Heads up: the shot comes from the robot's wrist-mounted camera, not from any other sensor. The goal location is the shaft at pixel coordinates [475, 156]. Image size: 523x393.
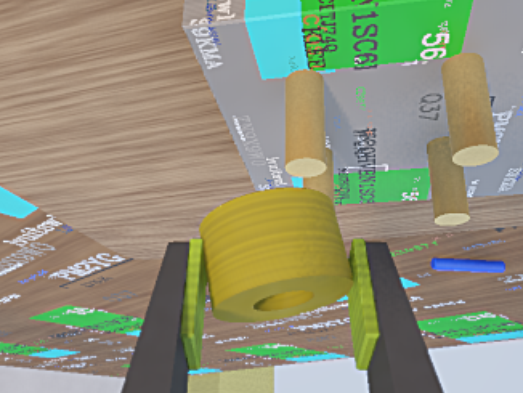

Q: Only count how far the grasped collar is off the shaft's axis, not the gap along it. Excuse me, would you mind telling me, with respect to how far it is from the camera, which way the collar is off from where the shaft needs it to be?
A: Too near the camera
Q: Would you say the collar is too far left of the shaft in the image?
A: Yes
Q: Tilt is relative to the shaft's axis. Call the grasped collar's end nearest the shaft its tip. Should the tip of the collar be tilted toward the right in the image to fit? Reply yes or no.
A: yes
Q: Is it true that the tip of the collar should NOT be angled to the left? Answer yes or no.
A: yes
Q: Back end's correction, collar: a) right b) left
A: b
